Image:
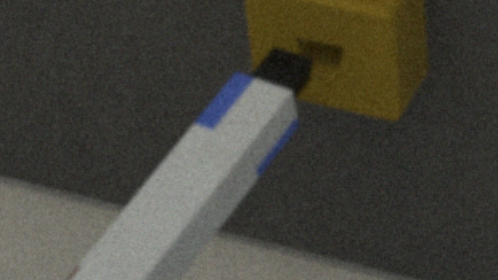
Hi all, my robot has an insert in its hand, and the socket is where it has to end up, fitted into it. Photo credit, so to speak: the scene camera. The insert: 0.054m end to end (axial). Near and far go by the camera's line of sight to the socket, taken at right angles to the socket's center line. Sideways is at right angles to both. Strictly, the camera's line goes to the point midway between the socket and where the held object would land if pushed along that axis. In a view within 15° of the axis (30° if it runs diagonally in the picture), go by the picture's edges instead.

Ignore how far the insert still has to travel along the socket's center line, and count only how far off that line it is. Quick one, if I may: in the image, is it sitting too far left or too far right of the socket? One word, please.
left
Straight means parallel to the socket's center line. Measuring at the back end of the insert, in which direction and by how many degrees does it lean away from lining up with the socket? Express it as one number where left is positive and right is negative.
+3.4°
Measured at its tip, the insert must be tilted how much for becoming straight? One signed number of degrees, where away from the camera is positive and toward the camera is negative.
+8.3°
